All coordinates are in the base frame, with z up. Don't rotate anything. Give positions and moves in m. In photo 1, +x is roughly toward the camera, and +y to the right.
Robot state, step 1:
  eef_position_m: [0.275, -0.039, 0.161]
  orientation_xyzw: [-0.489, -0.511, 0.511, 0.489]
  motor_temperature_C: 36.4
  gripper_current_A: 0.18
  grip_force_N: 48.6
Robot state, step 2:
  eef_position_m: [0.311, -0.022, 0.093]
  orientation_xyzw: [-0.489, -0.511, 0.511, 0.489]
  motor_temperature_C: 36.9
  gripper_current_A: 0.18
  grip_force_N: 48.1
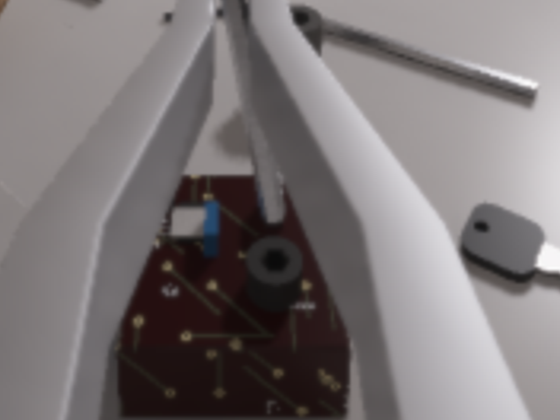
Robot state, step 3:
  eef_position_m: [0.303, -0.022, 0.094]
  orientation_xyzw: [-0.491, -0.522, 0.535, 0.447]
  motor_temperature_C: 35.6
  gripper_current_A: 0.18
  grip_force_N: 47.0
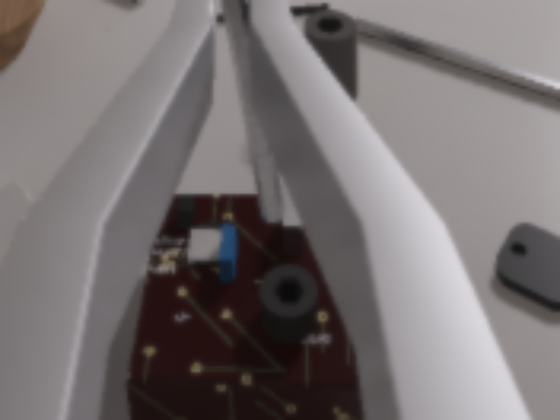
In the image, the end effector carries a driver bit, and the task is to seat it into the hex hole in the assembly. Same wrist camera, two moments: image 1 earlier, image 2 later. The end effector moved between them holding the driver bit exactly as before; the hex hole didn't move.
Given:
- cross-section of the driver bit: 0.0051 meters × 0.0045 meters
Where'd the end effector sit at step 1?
[0.275, -0.039, 0.161]
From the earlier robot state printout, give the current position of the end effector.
[0.303, -0.022, 0.094]
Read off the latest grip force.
47.0 N
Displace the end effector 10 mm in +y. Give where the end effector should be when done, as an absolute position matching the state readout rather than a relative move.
[0.303, -0.012, 0.094]
